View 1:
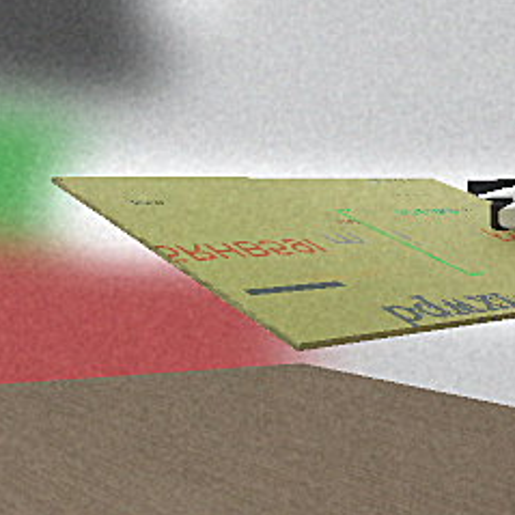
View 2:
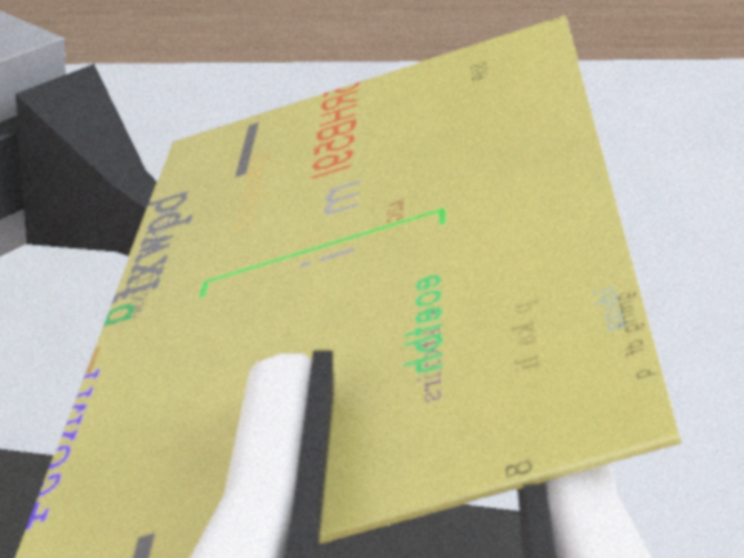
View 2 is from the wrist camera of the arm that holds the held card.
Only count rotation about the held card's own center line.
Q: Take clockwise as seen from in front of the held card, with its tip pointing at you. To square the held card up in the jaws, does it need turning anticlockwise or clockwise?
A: anticlockwise
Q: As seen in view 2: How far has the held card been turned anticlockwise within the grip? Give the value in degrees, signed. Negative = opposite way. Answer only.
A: +19
